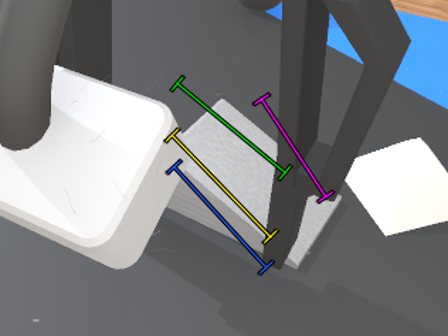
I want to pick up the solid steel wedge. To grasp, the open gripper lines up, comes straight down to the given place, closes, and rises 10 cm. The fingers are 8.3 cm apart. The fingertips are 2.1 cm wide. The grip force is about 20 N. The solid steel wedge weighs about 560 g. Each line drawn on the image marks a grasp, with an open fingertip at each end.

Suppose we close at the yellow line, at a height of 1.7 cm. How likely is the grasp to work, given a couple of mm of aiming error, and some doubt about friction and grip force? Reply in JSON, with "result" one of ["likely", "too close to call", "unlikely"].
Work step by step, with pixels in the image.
Open fingertips: (172, 135) and (270, 236)
Way in: clear.
The fingers overlap it by 1.8 cm from their tips.
They meet a corner or a slope.
That's too steep for friction to hold.
Answer: {"result": "unlikely"}
